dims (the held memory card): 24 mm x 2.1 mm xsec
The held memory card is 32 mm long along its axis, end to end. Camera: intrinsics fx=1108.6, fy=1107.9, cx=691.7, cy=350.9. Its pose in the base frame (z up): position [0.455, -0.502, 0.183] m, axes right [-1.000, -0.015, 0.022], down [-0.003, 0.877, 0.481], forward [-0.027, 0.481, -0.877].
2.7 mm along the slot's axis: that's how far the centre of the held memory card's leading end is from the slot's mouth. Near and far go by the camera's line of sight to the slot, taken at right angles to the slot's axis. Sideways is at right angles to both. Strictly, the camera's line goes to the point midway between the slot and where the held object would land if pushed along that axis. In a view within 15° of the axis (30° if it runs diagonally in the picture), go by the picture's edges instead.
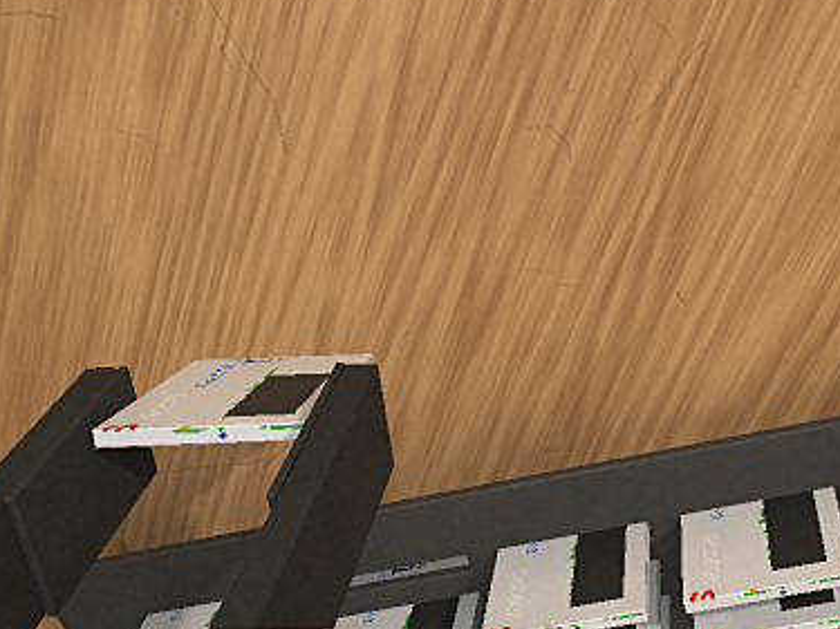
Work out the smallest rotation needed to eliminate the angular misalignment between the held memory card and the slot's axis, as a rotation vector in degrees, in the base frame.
[-15, 3, 0]
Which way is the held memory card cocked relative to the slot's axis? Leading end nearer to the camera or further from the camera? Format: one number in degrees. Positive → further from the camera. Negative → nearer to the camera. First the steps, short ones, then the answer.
Leading end at (285, 364)
30 mm back along its center line: (210, 429)
If it were straight, that would be at (207, 491)
The difference has a component of 52.8 px nearer to the camera
At about 6.95 px/mm, that's 52.8 / 6.95 = 7.6 mm
Its tail end leans asin(7.6 / 30) = 15° that way, so its leading end points further from the camera
Answer: 15
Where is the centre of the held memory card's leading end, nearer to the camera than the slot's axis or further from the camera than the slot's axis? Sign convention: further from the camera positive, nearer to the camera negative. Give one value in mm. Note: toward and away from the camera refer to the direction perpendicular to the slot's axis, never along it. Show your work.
Leading end at (285, 364), slot at (393, 578)
Gap along the axis ≈ 2.7 mm
Pushed straight in, it lands at (291, 354)
Its miss has a component of 173.1 px nearer to the camera
Scale that way ≈ 5.38 px/mm
Offset = 173.1 / 5.38 = 32.2 mm
Answer: -32.2
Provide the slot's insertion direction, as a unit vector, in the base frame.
[0.00, 0.00, -1.00]
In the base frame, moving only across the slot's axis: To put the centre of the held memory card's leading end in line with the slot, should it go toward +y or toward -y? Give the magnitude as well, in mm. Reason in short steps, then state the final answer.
Move to the right ≈ 26.6 mm, along [-0.90, 0.44, 0.00]
Move further from the camera ≈ 32.2 mm, along [0.44, 0.90, 0.00]
y: 26.6 × 0.44 + 32.2 × 0.9 = 40.7 mm
Answer: +y, 40.7 mm
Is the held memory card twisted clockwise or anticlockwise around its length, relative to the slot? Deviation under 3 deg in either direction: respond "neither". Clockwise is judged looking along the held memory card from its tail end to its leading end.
clockwise
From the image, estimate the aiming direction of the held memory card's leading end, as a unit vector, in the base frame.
[0.05, 0.26, -0.96]
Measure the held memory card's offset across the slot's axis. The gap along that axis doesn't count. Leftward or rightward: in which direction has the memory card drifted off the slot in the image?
Leftward
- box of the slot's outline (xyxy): [315, 557, 471, 599]
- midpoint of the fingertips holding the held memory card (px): (245, 417)
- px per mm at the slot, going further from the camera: 4.9
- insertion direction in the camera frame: [-0.02, -0.48, 0.88]
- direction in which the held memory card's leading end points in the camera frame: [-0.07, -0.24, 0.97]
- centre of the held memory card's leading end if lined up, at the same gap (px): (389, 589)
